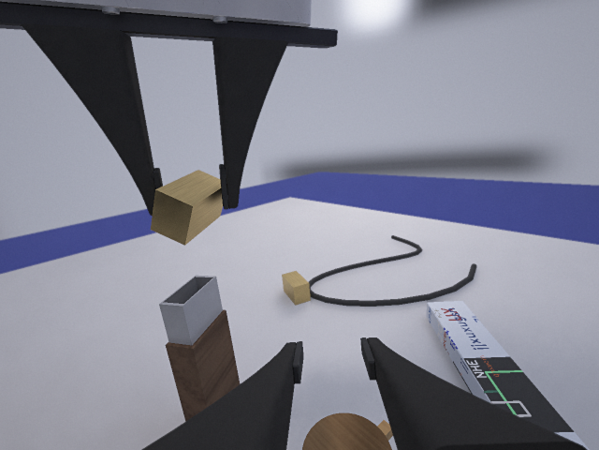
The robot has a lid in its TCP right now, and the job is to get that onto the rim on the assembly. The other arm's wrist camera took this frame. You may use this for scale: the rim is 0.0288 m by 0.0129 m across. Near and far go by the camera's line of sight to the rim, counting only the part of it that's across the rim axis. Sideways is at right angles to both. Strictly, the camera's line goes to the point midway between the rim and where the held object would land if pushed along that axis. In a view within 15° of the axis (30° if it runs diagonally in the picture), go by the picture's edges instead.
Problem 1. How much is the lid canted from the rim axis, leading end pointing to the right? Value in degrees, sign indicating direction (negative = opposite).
-18
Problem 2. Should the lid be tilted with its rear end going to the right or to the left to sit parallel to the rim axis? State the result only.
Left
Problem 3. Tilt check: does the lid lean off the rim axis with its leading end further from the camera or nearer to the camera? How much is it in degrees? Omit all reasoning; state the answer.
Further, 22 deg
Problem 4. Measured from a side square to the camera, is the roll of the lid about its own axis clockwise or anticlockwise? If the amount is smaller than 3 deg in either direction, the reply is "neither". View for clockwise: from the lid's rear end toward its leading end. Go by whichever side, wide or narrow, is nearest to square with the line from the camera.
Clockwise
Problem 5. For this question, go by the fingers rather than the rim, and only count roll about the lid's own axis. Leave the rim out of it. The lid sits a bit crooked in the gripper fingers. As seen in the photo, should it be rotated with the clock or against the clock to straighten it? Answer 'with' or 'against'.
against
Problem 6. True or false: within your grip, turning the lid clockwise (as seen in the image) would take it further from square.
True
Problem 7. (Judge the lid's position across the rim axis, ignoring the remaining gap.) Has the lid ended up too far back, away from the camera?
Yes
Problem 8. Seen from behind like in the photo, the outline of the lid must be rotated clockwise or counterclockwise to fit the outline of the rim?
clockwise
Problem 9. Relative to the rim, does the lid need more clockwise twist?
Yes.
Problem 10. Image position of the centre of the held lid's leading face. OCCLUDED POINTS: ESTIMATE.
x=188, y=222
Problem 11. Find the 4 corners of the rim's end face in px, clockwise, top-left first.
x=158, y=304, x=195, y=275, x=216, y=276, x=182, y=306
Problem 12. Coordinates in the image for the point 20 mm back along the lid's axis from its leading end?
x=195, y=186
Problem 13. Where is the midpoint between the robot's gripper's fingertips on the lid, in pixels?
x=195, y=210
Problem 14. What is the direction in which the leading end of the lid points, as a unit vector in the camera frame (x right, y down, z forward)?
[-0.34, 0.82, 0.47]
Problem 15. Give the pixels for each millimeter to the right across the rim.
2.2
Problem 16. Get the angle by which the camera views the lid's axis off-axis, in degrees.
57 deg
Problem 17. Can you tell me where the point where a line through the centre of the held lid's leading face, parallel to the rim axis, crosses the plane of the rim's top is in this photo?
x=201, y=283
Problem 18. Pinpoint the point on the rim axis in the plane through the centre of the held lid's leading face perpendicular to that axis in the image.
x=175, y=226
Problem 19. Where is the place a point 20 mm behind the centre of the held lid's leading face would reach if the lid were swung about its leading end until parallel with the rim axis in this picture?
x=179, y=181
